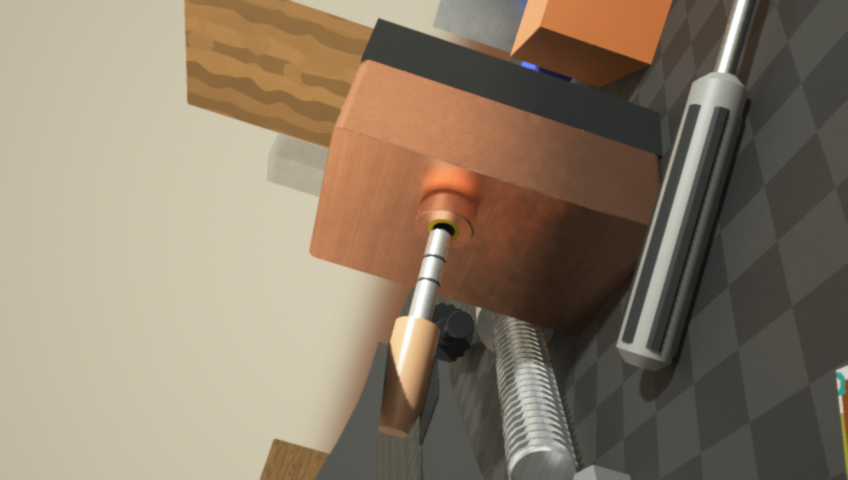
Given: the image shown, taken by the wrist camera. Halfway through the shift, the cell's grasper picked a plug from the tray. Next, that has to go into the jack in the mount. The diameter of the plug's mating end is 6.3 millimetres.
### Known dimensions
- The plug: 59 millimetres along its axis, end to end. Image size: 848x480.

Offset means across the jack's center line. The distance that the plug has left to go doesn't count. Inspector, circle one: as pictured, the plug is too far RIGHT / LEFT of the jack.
Left
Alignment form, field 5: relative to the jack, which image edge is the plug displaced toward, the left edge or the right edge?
Left edge
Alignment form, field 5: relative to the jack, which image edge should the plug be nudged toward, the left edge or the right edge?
Right edge
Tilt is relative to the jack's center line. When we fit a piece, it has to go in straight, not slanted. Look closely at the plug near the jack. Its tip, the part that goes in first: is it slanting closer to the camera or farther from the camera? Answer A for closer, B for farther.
A
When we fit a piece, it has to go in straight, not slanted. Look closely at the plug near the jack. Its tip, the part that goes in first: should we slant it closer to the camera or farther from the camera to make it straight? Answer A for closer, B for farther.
B
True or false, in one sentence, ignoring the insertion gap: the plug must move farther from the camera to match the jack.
False, it must not move farther from the camera.
